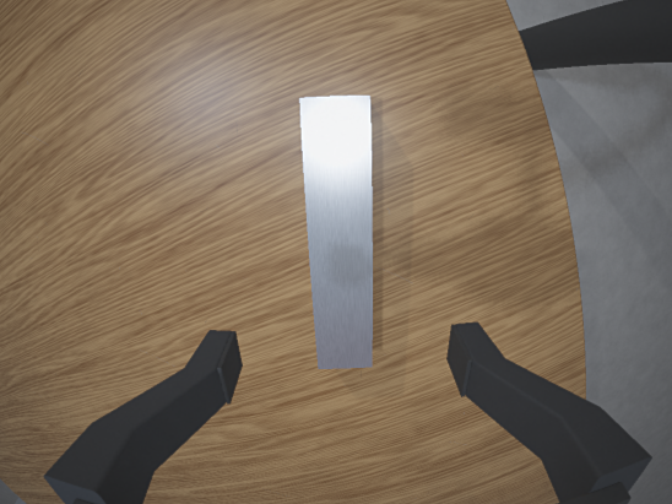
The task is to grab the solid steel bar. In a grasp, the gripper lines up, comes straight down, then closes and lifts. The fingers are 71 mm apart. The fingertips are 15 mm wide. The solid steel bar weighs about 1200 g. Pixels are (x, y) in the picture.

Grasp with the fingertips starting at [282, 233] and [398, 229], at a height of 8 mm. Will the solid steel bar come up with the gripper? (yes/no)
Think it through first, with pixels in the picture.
Way in: clear.
The fingers overlap it by 16 mm from their tips.
Width at the pads: 36 mm
Once gripped, the pads press on it head-on.
Weight: about 1200 g
Center of mass: [340, 243], 6 mm horizontally from the middle of where it's gripped
The pads can hold that.
Answer: yes
